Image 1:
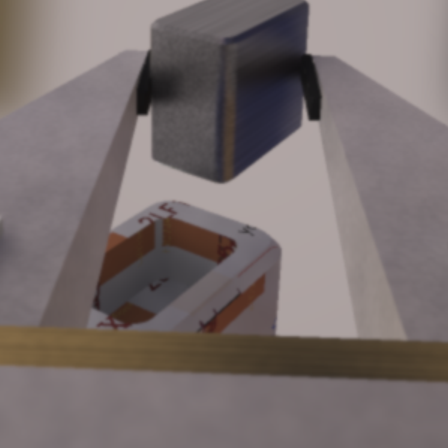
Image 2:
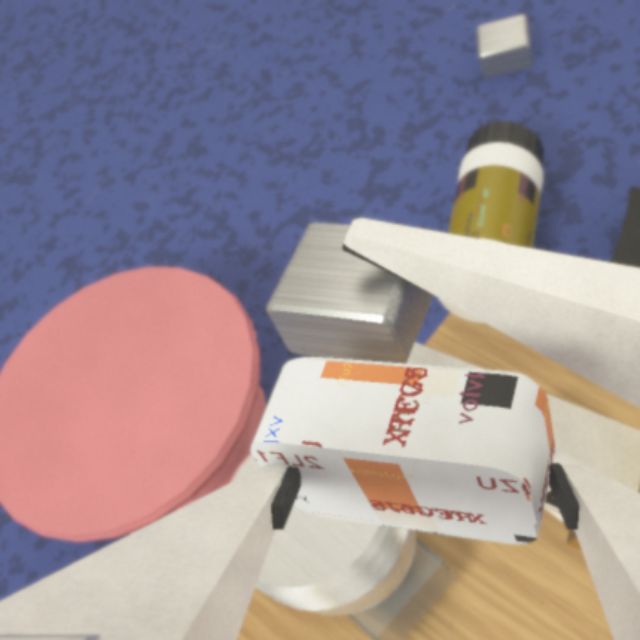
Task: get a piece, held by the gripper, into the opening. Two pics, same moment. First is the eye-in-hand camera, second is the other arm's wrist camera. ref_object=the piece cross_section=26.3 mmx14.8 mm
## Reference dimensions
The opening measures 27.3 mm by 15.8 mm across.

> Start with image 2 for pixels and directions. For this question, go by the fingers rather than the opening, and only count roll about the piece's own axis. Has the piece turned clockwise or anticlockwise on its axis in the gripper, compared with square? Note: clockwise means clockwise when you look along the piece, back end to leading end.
clockwise

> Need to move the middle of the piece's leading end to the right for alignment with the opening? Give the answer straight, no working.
yes

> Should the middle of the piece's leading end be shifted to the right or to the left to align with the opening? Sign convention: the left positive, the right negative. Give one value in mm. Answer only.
-16.8

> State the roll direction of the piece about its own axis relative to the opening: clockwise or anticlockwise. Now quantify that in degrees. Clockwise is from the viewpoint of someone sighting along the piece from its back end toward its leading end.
0°

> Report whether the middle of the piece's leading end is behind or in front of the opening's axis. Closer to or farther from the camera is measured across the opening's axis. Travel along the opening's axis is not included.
behind

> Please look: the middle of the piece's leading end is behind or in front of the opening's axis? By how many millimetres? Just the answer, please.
behind, 9.3 mm

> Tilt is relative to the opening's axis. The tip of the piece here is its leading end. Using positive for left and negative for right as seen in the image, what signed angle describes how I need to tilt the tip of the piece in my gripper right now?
-3°

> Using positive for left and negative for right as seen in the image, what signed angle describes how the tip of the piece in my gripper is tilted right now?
3°
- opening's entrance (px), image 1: (153, 264)
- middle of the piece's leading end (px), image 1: (230, 143)
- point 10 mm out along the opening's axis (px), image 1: (154, 204)
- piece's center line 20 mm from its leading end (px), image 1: (233, 27)
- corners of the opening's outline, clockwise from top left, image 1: (49, 288), (164, 214), (245, 243), (138, 329)
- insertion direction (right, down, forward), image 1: [-0.04, 0.96, 0.29]
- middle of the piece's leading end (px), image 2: (335, 338)
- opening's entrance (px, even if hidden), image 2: (412, 403)
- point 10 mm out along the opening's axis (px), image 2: (426, 357)
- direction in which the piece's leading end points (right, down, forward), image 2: [-0.30, 0.84, -0.45]
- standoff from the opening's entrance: 13.4 mm
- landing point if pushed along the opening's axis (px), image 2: (313, 397)
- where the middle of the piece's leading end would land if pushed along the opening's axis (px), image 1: (226, 216)

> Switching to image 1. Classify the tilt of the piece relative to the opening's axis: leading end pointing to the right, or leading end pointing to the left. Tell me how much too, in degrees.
right, 1°

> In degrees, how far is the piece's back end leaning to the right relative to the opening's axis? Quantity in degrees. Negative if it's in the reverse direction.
-1

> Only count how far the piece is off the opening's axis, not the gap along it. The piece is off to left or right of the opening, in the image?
Right

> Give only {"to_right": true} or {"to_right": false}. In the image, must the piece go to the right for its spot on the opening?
{"to_right": false}
